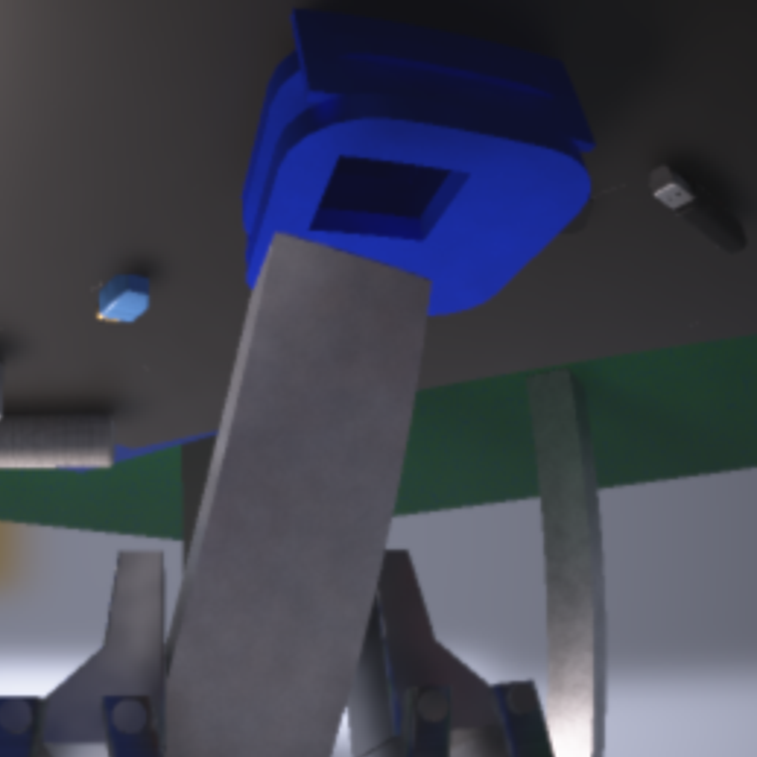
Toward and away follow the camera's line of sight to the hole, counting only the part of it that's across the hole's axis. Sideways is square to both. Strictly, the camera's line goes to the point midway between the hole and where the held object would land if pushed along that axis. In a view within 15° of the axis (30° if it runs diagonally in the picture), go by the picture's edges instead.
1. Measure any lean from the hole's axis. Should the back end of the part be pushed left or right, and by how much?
Right, 15°

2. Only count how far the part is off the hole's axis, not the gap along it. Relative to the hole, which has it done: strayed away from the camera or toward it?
toward

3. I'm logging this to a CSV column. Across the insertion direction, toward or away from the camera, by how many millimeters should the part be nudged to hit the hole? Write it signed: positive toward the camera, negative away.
-18.3

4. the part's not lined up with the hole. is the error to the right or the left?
to the left

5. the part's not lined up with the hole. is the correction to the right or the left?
to the right

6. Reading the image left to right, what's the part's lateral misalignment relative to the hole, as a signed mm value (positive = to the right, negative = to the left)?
-12.3 mm
